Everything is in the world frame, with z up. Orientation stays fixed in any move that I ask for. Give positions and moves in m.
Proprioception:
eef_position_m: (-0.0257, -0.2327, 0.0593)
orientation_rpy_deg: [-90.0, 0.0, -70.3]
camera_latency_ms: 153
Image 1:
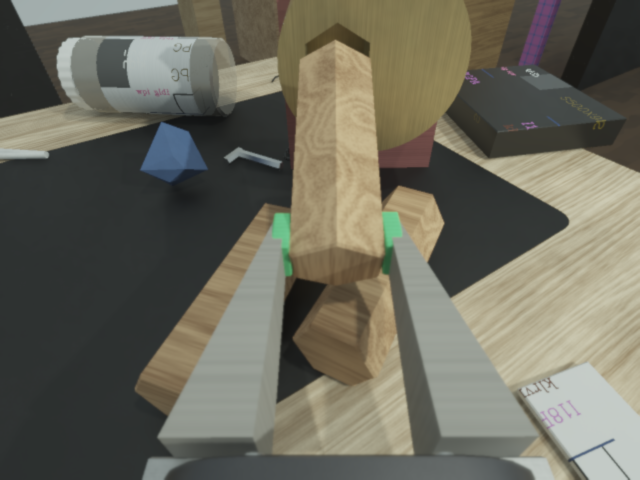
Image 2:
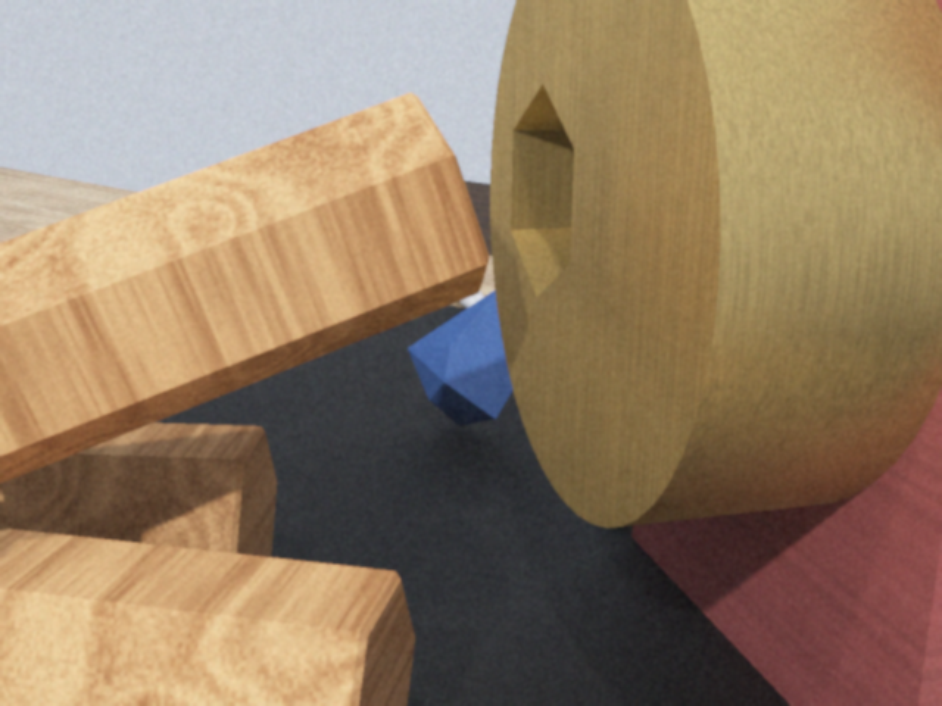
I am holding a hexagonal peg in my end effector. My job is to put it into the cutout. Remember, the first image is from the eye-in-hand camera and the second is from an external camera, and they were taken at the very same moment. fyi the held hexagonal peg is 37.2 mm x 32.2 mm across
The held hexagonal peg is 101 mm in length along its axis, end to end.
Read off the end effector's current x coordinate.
-0.0257

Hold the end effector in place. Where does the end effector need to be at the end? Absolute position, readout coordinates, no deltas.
(-0.0257, -0.2327, 0.0593)
